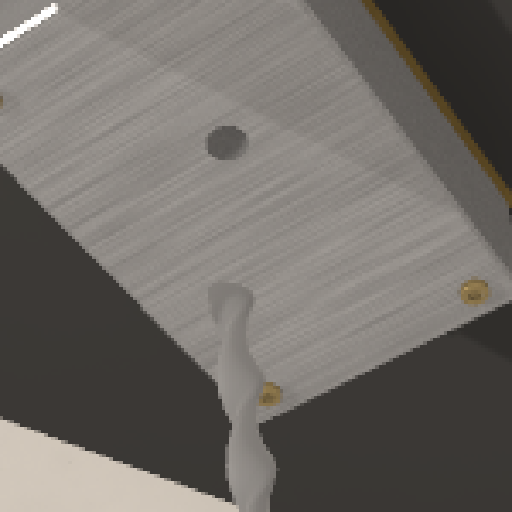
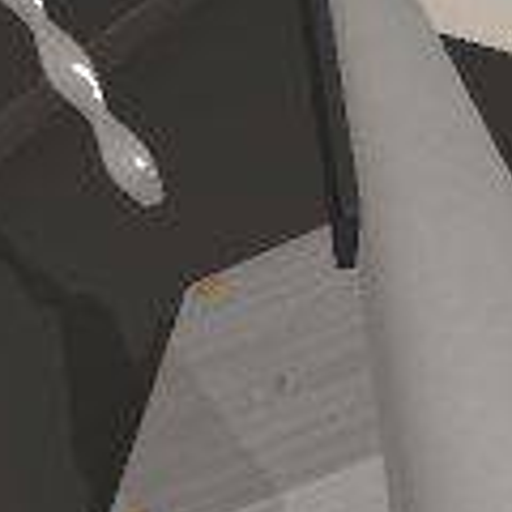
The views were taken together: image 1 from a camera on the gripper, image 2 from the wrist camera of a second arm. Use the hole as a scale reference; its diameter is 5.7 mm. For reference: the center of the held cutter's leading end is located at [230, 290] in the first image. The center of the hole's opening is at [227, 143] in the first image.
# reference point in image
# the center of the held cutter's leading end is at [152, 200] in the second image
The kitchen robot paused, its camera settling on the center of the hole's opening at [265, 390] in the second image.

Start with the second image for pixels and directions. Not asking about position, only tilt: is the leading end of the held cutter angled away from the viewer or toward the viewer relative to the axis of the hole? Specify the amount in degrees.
Toward, 3°
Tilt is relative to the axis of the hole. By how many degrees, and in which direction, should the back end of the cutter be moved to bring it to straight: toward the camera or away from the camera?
3°, toward the camera
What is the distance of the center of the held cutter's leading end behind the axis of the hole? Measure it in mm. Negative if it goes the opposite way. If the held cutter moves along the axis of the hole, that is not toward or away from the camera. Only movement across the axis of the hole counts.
0.0
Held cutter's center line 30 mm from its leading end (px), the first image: [252, 477]
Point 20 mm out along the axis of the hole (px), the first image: [229, 241]
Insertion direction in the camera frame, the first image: [-0.02, -0.71, 0.70]
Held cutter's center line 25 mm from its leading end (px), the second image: [42, 28]
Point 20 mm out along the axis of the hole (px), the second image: [188, 261]
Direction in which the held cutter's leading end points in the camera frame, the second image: [0.53, 0.85, 0.03]
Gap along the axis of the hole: 29.1 mm
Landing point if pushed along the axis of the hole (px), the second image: [265, 390]
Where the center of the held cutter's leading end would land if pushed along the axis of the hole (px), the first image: [227, 143]
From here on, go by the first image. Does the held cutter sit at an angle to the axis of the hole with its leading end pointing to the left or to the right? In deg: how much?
Left, 4°
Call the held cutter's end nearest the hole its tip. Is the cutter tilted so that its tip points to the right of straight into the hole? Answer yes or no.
no
